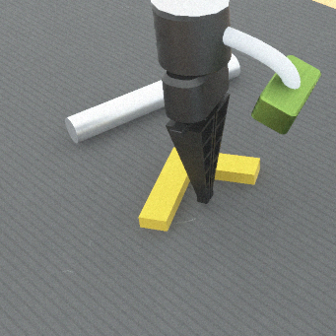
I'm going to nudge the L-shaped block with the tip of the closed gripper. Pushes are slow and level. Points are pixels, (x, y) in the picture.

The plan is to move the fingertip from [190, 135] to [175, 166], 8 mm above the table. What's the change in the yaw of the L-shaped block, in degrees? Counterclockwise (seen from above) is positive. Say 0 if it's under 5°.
20

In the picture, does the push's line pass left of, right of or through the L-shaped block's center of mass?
Left of it

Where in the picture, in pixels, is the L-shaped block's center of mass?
[191, 179]
